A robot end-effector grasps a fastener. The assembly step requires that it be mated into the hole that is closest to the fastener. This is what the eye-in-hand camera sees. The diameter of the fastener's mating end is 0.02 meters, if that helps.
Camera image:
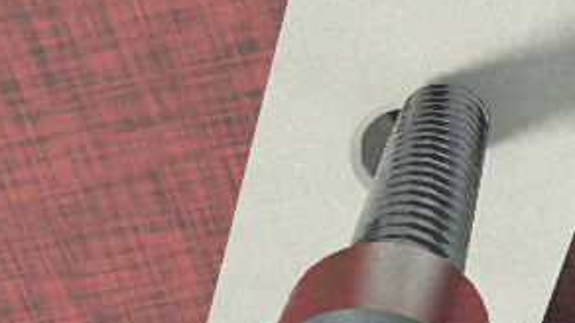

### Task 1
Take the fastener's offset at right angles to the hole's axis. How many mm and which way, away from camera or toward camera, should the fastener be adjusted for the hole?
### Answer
11 mm away from the camera.
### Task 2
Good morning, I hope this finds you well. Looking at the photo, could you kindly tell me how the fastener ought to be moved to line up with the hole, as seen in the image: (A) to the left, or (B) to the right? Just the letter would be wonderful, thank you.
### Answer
A
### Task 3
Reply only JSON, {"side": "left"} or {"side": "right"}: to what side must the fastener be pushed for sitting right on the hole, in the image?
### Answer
{"side": "left"}
